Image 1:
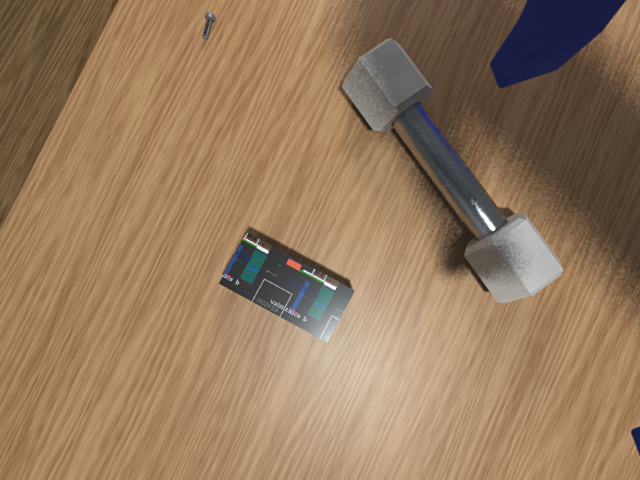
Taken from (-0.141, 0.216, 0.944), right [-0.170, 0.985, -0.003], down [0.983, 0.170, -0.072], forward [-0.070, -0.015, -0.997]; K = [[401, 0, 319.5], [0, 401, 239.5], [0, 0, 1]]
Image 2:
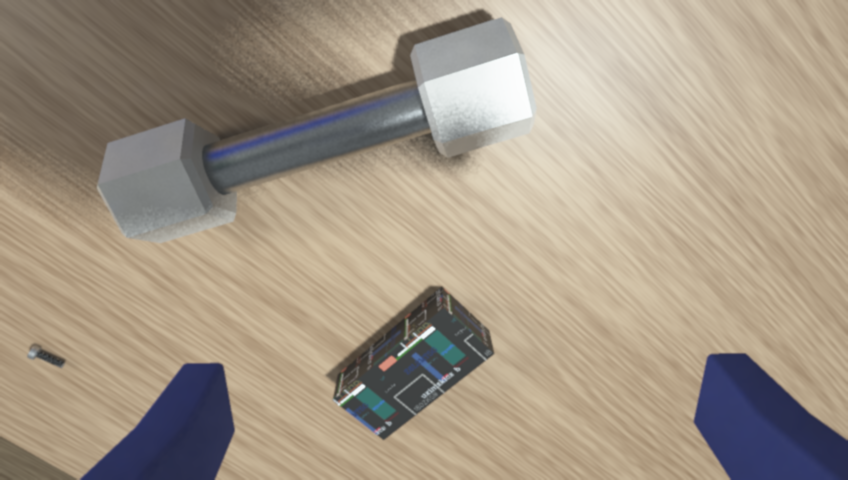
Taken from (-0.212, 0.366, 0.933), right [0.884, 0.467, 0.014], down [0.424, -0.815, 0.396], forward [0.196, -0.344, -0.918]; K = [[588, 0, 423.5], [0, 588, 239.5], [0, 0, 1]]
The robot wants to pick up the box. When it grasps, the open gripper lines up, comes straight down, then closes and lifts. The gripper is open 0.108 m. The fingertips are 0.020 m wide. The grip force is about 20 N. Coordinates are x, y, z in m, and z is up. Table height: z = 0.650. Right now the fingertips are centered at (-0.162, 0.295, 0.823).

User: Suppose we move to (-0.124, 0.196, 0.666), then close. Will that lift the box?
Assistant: Yes

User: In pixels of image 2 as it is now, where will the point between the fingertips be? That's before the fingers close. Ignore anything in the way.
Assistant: (413, 368)

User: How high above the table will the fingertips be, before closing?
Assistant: 0.016 m
